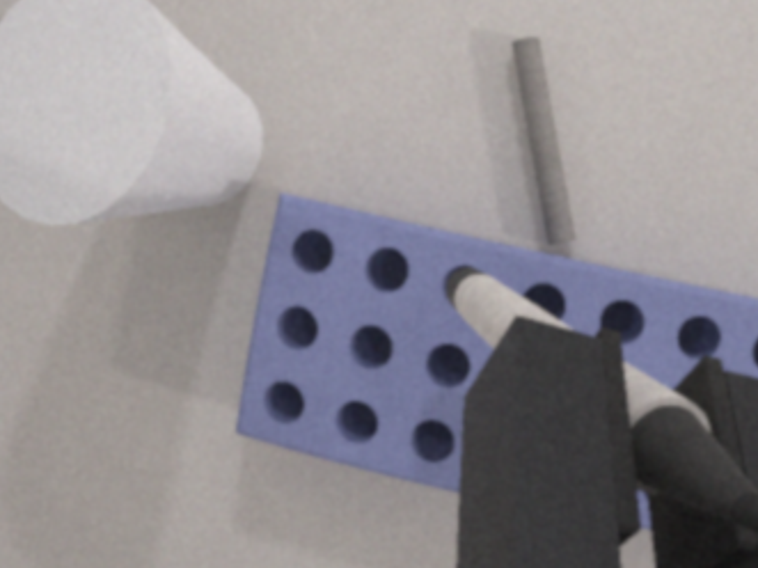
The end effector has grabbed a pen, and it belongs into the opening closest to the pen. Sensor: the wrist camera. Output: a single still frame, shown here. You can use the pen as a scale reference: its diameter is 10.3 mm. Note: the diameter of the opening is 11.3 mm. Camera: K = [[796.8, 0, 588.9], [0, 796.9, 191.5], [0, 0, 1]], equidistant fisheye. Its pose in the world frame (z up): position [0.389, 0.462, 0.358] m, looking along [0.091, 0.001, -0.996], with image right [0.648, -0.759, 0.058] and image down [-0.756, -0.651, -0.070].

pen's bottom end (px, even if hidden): [467, 289]
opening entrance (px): [464, 287]
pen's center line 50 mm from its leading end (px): [524, 336]
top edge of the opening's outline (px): [464, 265]
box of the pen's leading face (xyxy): [449, 271, 485, 307]
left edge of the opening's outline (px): [441, 287]
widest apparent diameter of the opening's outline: 46 px
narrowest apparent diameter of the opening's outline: 45 px
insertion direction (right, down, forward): [-0.06, 0.07, 1.00]
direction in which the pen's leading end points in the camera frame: [-0.33, -0.03, 0.94]

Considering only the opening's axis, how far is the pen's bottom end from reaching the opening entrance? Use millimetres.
Can't tell exactly when looking along the axis: roughly 16 to 36 mm. A side view would help.
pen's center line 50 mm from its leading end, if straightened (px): [438, 305]
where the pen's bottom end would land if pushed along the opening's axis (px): [475, 285]

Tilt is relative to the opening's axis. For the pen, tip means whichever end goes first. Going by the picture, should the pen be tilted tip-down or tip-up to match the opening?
tip-down

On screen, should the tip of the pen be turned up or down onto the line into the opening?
down

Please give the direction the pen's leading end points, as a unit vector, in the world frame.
[-0.10, 0.27, -0.96]

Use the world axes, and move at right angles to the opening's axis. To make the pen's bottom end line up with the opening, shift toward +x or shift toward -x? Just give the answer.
-x

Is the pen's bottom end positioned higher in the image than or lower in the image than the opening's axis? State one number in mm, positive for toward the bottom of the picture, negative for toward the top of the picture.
-0.6

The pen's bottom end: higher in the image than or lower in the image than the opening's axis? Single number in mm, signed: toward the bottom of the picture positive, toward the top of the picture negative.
-0.6

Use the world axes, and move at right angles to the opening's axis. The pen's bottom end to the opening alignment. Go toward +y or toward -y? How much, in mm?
+y, 1.7 mm

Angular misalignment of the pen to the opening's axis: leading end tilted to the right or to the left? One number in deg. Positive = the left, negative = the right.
16

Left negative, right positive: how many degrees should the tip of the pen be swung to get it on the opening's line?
16°
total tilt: 17°
